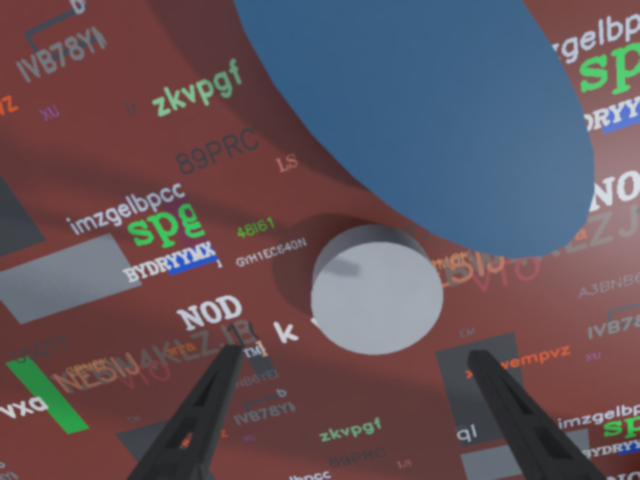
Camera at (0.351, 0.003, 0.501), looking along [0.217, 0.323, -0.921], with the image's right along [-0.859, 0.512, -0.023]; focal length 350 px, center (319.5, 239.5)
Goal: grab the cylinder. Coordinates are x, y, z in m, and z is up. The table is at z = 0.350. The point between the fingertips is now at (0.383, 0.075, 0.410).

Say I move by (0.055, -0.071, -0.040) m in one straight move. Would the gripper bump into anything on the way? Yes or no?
No
